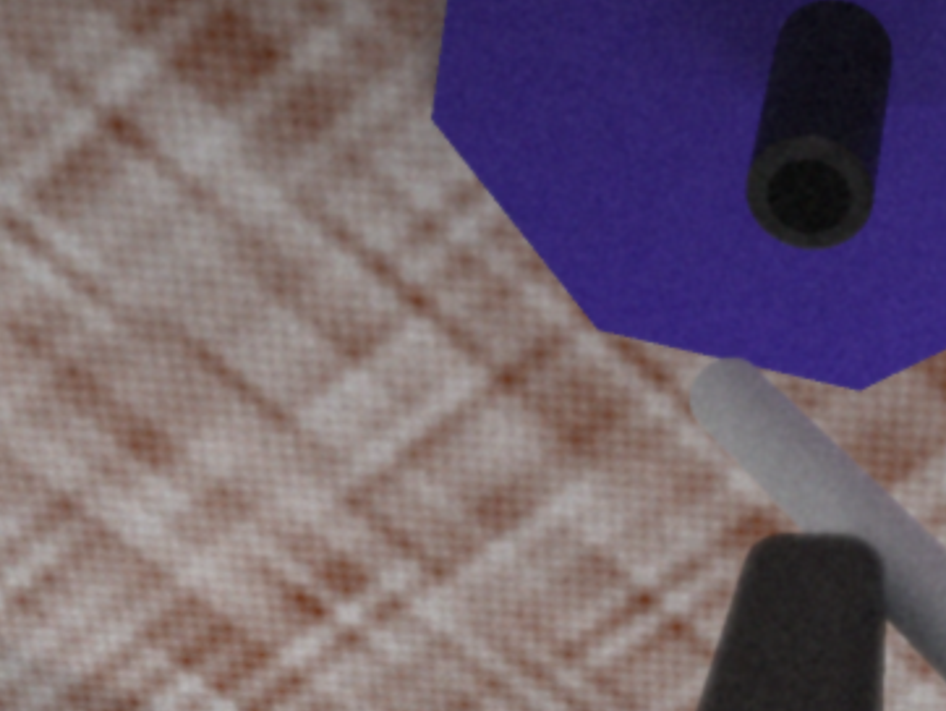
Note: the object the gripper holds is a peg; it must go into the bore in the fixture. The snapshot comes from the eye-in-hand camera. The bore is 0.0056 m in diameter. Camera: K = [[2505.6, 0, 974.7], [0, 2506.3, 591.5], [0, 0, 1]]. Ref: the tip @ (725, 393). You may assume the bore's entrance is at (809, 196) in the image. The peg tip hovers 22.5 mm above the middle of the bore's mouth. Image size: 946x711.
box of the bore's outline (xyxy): [766, 158, 851, 233]
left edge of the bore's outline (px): (767, 188)
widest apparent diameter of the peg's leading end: 78 px
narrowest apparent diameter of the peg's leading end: 68 px
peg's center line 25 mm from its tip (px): (899, 566)
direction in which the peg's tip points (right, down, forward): [-0.44, -0.42, 0.79]
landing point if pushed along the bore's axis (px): (763, 205)
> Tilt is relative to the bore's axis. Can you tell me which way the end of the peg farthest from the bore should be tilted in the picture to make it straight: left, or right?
Left
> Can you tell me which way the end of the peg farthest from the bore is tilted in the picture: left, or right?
Right
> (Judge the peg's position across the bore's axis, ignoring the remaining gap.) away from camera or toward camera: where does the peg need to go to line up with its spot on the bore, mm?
toward camera, 1 mm
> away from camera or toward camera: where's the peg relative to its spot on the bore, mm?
away from camera, 1 mm
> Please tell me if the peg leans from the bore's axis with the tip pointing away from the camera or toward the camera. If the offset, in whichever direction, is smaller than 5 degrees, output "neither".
away
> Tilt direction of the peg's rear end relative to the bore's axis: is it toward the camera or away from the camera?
toward
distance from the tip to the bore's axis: 3 mm
